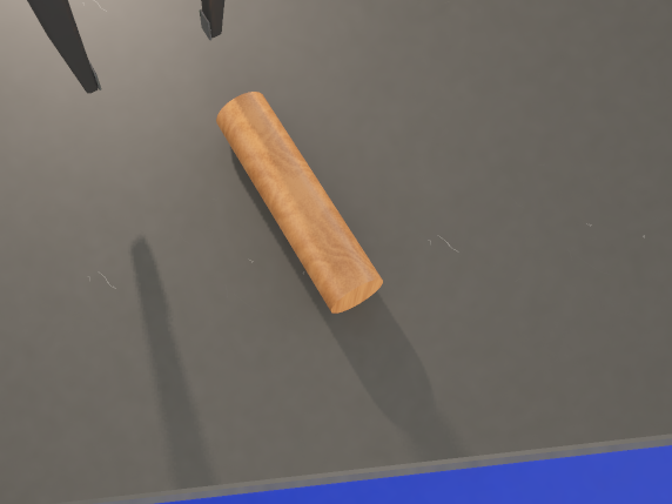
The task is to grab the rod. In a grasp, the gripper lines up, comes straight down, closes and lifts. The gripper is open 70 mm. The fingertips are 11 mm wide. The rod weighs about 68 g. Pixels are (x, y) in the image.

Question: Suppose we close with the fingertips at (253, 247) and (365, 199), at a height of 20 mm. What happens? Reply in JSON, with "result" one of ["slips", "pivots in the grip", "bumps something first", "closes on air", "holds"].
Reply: {"result": "holds"}
